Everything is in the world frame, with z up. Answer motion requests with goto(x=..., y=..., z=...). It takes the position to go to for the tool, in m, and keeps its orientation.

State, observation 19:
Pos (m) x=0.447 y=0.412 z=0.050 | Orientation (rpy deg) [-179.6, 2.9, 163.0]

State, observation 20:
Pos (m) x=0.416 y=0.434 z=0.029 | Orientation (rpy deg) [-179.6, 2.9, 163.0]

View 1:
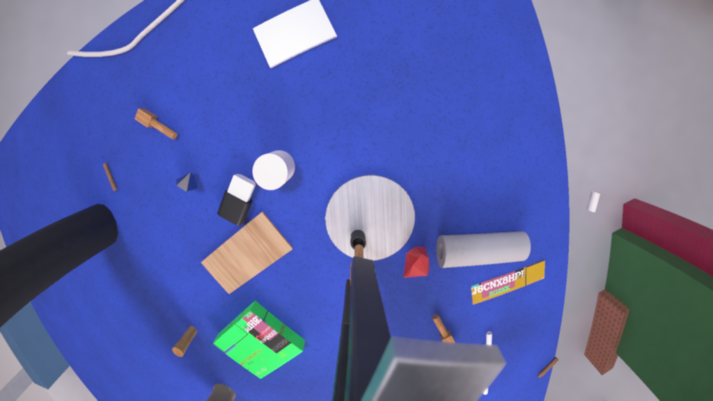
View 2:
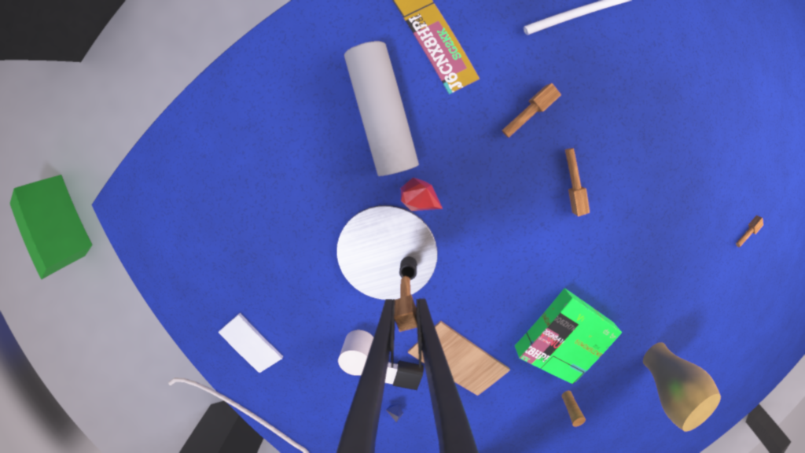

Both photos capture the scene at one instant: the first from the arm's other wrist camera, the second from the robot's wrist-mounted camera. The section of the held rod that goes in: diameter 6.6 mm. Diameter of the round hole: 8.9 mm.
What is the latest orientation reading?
[-179.6, 2.9, 163.0]
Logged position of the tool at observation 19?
x=0.447 y=0.412 z=0.050
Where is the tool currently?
x=0.416 y=0.434 z=0.029
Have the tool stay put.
goto(x=0.416, y=0.434, z=0.029)
